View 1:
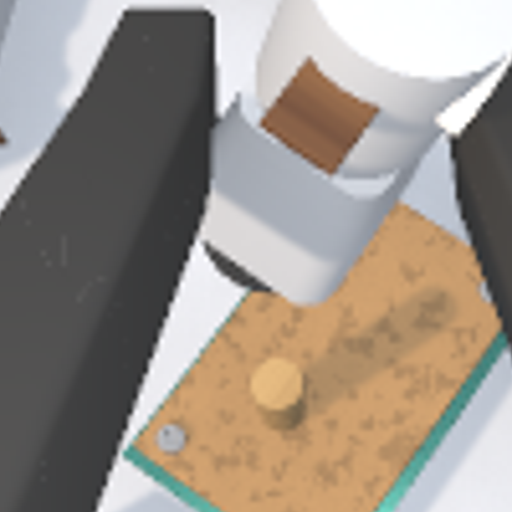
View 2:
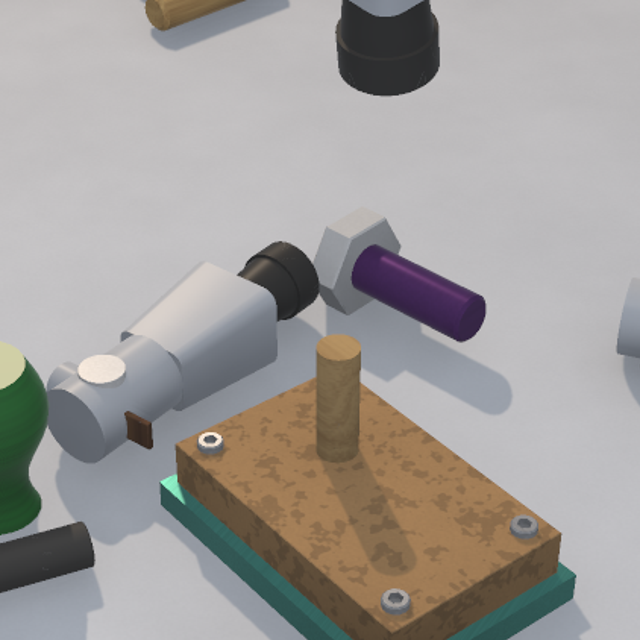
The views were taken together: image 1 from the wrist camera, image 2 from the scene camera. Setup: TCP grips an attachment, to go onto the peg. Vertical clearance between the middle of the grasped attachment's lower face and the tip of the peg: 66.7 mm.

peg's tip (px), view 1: (276, 383)
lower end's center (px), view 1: (268, 226)
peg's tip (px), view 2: (338, 347)
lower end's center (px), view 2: (389, 65)
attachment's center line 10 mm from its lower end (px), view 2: (386, 19)
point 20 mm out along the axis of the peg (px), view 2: (339, 266)
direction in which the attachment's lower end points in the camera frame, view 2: [0.06, 0.67, 0.74]
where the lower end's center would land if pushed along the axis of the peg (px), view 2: (379, 358)
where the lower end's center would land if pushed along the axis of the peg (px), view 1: (285, 334)
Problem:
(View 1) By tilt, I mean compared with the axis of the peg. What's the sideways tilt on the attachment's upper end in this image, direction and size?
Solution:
Right, 12°
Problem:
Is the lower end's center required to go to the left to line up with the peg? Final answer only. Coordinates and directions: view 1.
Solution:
yes
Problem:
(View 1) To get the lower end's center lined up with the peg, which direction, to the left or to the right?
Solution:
left
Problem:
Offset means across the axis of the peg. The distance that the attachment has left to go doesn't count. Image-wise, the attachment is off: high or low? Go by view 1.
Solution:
High
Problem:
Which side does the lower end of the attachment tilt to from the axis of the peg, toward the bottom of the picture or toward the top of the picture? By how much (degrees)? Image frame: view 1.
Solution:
up, 1°
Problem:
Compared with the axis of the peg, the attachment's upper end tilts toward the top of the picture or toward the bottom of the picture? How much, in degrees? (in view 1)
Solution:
down, 1°
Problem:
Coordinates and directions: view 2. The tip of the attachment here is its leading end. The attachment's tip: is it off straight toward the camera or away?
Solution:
Away, by 11°.
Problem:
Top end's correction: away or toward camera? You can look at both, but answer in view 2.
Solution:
away
